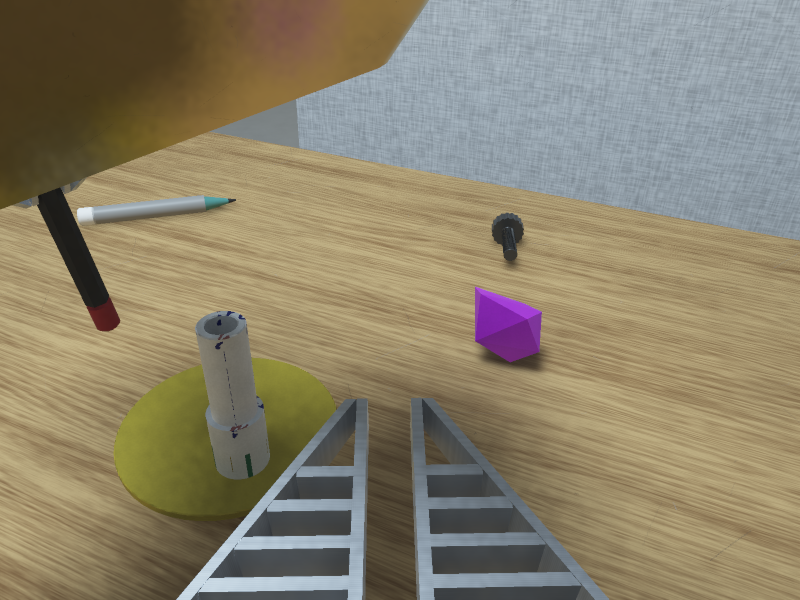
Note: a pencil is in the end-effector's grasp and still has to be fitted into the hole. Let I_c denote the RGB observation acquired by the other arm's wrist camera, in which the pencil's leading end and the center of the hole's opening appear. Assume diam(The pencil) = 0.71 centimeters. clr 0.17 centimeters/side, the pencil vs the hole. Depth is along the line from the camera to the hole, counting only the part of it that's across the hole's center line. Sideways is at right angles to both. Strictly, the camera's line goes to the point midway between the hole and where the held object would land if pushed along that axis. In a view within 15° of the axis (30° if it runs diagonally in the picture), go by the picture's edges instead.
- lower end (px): (109, 326)
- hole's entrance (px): (220, 324)
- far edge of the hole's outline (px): (217, 315)
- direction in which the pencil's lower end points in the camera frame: [0.08, 0.79, 0.61]
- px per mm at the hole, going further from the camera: 1.8
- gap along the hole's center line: 2.1 mm
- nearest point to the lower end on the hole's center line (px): (219, 318)
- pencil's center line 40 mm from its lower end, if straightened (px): (75, 207)
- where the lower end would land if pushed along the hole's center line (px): (111, 331)

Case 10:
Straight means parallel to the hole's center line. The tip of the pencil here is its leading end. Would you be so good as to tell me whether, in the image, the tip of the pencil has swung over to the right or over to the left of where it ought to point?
It has swung 7° over to the right.

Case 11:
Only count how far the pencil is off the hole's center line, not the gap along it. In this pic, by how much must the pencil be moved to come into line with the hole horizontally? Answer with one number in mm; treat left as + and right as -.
-31.9 mm
